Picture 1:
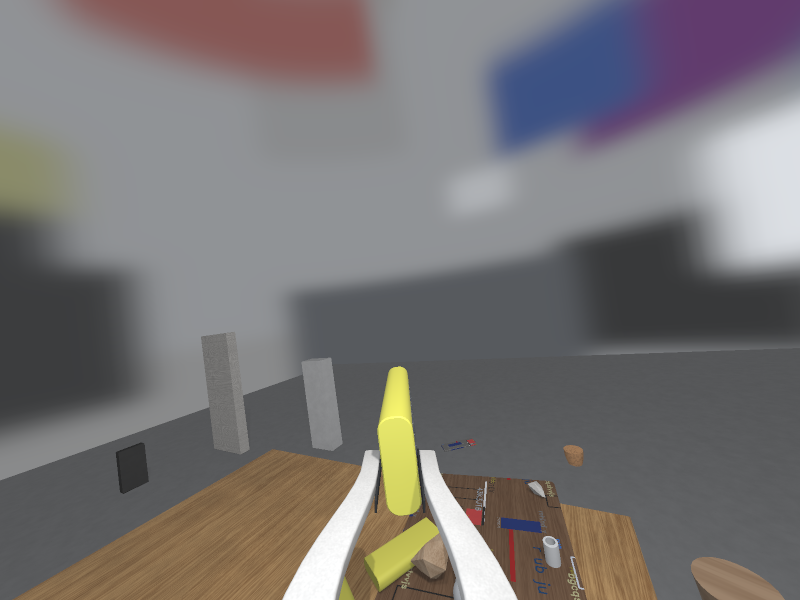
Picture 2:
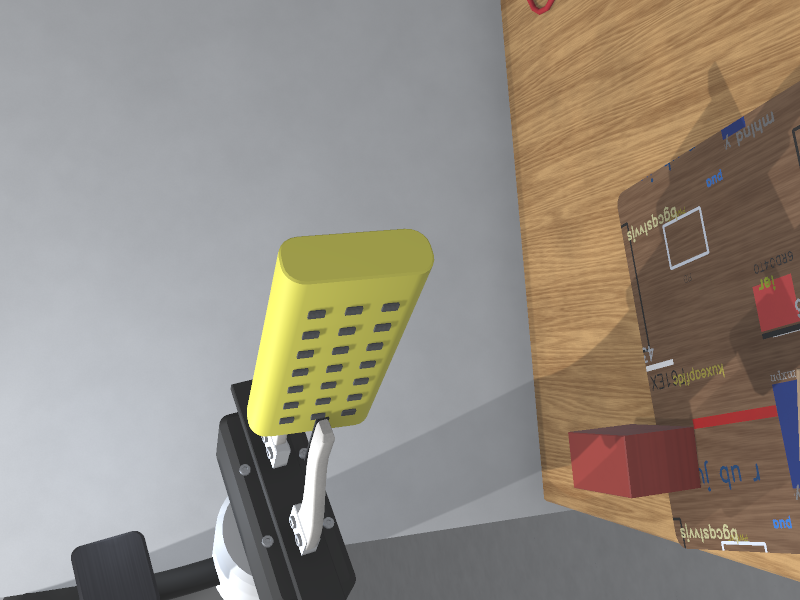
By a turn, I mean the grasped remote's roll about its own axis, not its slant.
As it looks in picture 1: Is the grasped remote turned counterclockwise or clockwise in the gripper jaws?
Counterclockwise
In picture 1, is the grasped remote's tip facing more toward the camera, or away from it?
Away
